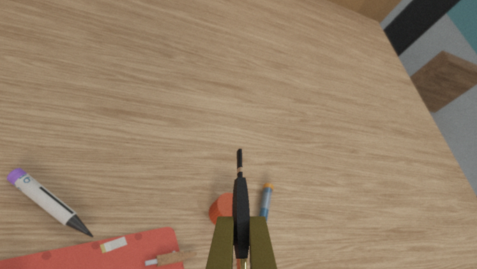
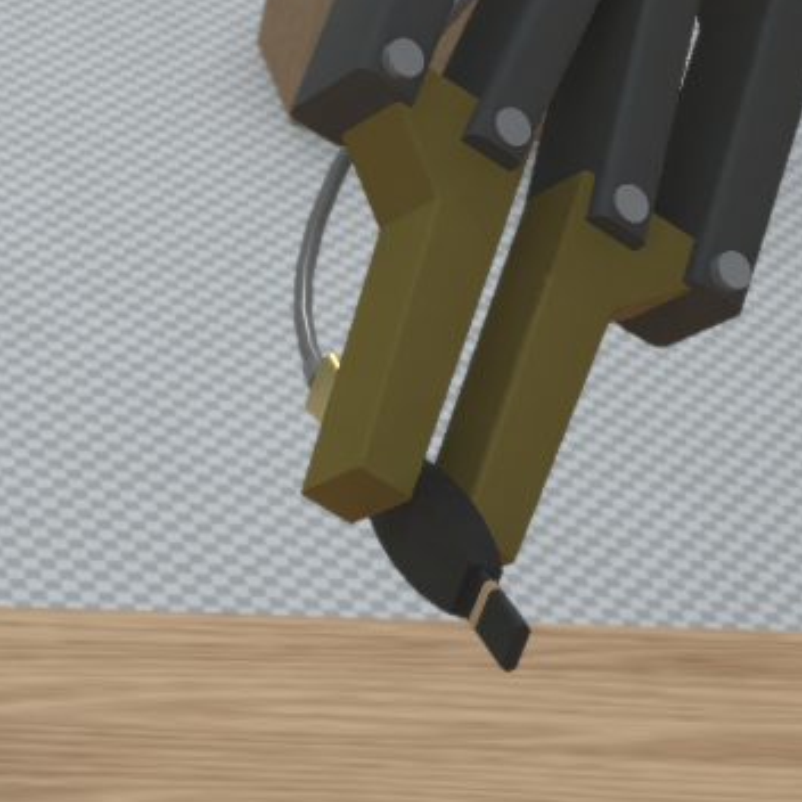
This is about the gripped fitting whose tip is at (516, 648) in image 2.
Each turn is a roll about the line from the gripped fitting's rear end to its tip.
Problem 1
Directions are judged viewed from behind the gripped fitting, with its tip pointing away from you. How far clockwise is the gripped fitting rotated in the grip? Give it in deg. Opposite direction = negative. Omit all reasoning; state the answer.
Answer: 15
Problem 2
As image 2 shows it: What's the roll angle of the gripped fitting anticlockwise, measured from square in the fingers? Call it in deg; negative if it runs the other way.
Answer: 15
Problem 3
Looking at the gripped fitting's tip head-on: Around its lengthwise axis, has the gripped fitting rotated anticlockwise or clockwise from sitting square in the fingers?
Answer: anticlockwise
